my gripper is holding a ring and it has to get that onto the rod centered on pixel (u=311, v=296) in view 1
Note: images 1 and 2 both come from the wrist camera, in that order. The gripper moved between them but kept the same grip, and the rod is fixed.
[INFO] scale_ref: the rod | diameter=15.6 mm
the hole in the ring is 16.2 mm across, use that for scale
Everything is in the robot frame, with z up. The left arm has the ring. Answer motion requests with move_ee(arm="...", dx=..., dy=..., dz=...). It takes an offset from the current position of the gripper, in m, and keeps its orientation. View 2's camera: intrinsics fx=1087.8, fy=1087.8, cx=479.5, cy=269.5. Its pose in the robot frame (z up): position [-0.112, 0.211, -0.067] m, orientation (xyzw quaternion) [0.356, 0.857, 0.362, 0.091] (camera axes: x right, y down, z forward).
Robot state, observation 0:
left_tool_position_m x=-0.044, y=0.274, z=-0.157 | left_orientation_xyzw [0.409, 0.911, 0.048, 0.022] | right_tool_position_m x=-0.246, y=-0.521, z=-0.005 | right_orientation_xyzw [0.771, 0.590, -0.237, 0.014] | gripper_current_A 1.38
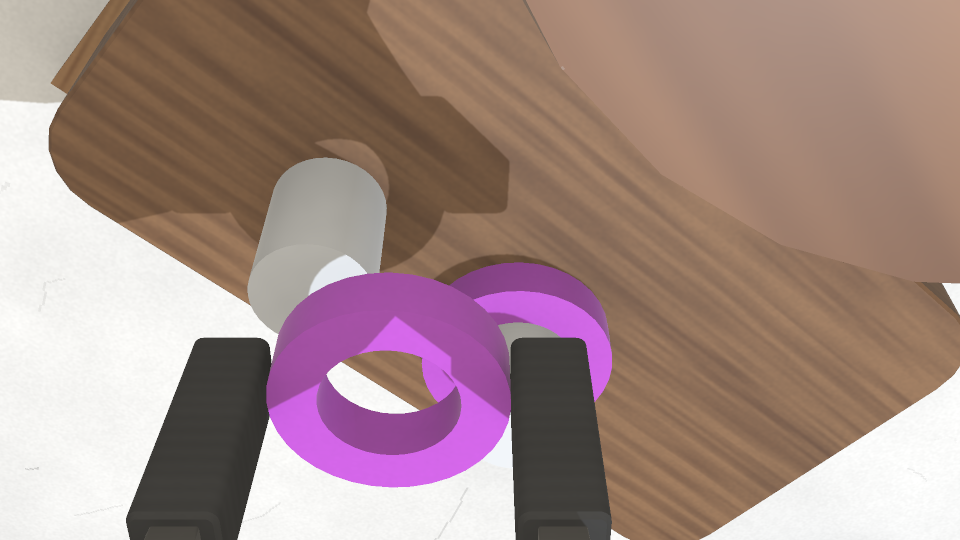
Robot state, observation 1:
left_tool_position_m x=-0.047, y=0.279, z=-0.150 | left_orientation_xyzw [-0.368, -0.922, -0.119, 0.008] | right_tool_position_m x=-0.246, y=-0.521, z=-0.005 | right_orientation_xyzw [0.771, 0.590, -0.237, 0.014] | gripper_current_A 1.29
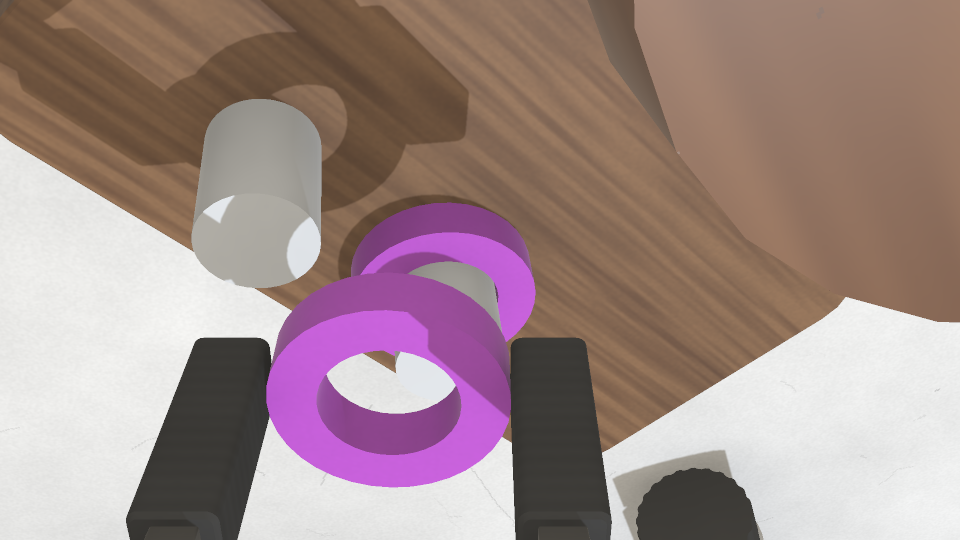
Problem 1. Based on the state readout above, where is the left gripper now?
x=-0.047, y=0.279, z=-0.150
